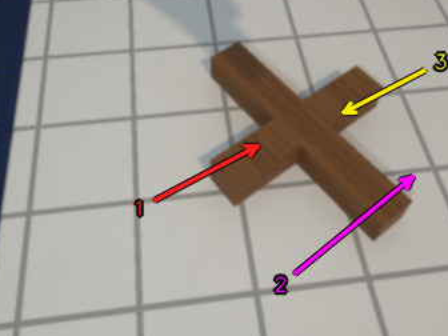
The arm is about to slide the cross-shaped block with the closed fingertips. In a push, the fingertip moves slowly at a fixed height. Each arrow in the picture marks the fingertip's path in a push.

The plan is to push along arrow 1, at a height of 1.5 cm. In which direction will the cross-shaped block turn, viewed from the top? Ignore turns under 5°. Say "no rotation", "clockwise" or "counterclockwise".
no rotation
